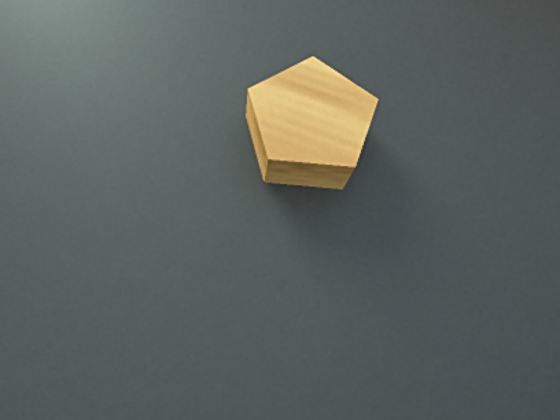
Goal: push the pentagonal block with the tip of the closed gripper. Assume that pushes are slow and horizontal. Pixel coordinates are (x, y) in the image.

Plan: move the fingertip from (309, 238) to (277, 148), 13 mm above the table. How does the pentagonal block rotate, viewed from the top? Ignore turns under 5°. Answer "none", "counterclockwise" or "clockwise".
clockwise

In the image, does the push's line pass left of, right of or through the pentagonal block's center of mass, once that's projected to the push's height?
Left of it

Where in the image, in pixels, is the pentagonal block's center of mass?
(308, 125)
